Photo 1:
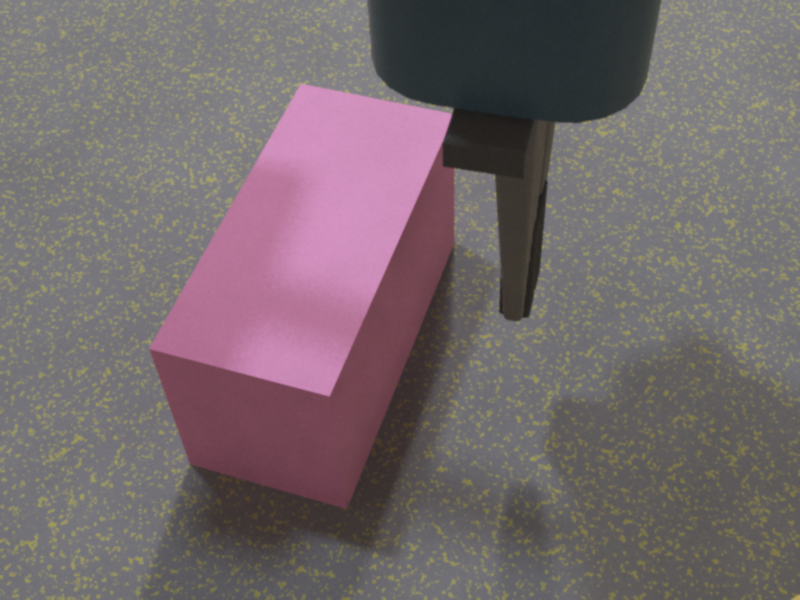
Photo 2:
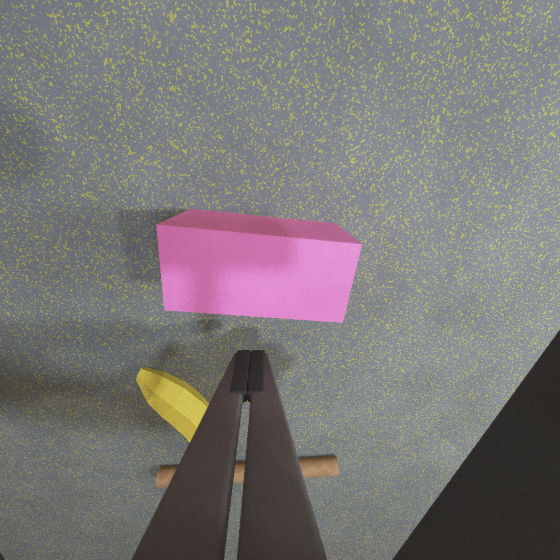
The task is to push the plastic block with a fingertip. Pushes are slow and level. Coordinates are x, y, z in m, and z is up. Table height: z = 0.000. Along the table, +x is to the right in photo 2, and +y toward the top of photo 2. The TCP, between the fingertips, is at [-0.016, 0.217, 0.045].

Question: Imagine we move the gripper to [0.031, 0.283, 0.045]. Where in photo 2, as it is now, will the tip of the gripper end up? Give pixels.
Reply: [337, 249]

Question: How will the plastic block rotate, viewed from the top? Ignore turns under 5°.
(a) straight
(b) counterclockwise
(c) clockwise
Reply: b

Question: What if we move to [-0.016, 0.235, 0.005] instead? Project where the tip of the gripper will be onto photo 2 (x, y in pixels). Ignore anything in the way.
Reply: [253, 296]

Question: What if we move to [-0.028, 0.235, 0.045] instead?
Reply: [229, 330]
